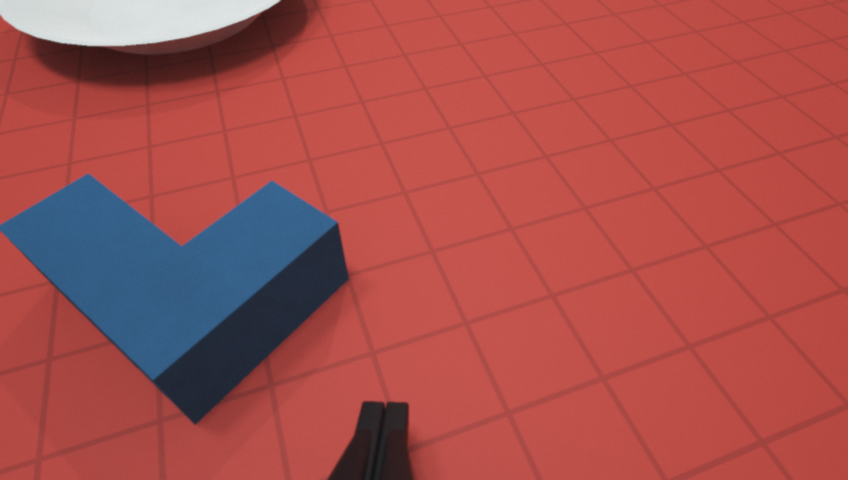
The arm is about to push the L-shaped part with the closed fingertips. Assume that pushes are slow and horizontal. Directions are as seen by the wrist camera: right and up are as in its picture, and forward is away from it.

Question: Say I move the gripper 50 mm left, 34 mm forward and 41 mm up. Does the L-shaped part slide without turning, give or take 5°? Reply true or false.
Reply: false

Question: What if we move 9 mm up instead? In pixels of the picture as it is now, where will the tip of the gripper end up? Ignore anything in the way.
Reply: (385, 377)

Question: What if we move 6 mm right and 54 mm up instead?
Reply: (411, 189)
